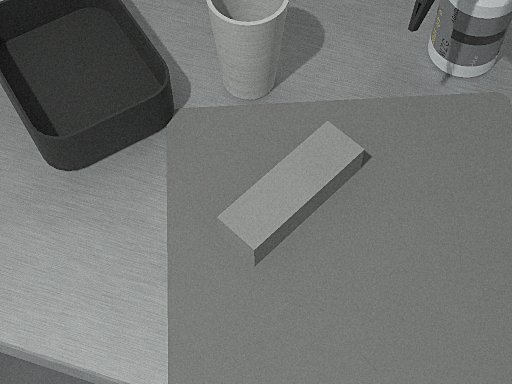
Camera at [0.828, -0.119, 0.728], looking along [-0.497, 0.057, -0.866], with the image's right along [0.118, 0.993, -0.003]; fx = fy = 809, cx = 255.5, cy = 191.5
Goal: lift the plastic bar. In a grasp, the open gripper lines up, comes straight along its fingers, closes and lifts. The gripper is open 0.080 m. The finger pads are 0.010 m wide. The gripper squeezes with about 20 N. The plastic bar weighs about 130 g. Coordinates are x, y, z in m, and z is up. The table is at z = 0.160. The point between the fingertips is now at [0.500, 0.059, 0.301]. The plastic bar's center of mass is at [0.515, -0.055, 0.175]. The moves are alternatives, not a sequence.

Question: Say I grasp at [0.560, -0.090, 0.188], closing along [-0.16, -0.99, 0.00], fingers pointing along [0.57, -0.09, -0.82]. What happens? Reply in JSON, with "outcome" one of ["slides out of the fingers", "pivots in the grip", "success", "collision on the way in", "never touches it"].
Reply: {"outcome": "slides out of the fingers"}

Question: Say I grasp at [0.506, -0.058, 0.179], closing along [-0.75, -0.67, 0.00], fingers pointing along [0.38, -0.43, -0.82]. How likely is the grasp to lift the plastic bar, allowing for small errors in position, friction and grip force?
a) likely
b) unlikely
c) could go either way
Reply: a

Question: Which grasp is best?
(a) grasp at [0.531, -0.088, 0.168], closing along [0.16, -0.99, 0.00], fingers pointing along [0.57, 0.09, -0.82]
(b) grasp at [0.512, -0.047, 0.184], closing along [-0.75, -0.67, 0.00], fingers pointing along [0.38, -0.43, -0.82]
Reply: (b)

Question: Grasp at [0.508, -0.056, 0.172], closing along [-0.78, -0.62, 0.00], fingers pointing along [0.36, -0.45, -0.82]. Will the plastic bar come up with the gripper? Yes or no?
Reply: Yes

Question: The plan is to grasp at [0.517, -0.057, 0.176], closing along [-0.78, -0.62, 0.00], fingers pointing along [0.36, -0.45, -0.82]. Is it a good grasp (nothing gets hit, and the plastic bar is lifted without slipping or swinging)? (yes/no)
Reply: yes

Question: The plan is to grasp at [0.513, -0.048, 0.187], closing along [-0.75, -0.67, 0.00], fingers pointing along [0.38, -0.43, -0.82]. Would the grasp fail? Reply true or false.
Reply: false

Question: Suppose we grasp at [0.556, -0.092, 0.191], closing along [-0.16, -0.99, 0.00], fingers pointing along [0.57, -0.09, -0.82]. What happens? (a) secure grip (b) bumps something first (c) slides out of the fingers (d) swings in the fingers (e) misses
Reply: c

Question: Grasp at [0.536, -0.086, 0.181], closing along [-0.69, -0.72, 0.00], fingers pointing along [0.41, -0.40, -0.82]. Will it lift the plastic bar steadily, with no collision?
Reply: Yes.
